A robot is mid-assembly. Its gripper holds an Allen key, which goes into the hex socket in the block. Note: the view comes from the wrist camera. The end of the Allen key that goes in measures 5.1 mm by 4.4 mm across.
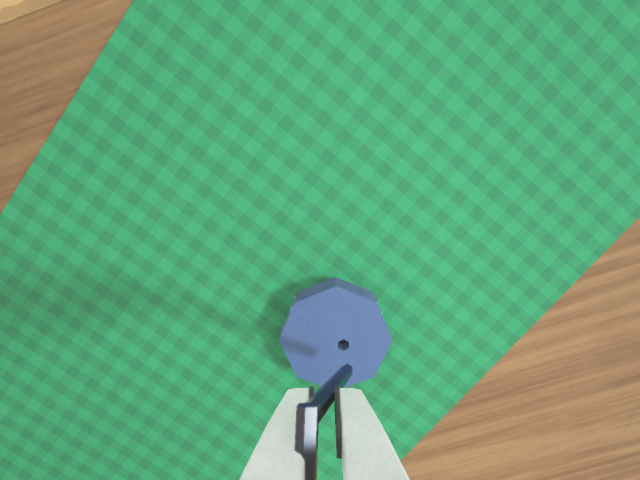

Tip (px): [347, 369]
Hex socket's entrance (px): [343, 345]
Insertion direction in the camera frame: [0.00, -0.21, 0.98]
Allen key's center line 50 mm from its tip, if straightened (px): [357, 467]
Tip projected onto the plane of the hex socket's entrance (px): [345, 351]

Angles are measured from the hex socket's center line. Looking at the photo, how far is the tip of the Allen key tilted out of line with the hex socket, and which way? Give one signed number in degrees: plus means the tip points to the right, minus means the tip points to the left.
7.3°

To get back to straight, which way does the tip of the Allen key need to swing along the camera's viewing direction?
Toward the camera

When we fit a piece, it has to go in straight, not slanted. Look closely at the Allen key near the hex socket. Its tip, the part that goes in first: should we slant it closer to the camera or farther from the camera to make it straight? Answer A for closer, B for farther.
A

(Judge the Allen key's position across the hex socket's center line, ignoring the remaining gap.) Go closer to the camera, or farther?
Closer.
